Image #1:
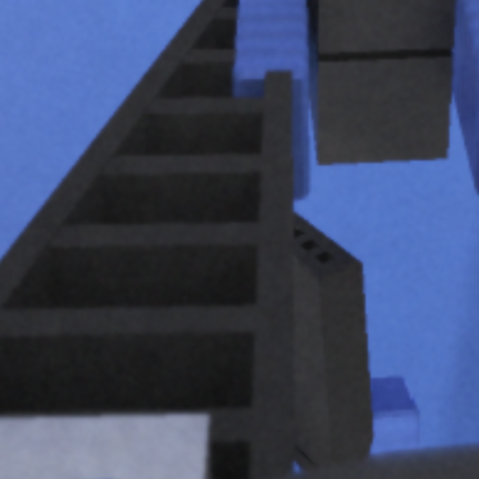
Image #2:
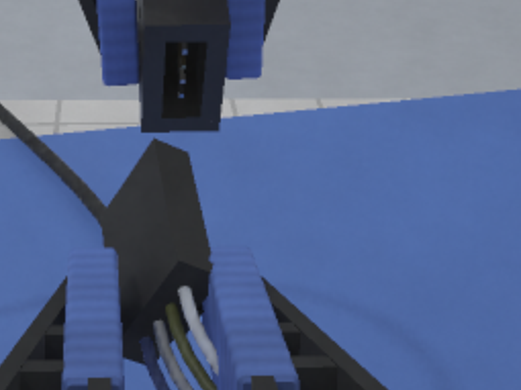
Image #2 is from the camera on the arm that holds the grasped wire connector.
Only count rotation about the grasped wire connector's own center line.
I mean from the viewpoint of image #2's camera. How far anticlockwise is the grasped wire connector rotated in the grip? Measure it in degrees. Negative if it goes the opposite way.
-29

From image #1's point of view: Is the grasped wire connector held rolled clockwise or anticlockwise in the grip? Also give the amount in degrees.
Anticlockwise, 29°

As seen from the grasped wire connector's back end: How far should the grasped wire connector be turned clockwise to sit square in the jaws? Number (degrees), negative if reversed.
-29

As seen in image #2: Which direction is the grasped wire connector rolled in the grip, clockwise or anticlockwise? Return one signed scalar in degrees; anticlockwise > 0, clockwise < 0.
-29
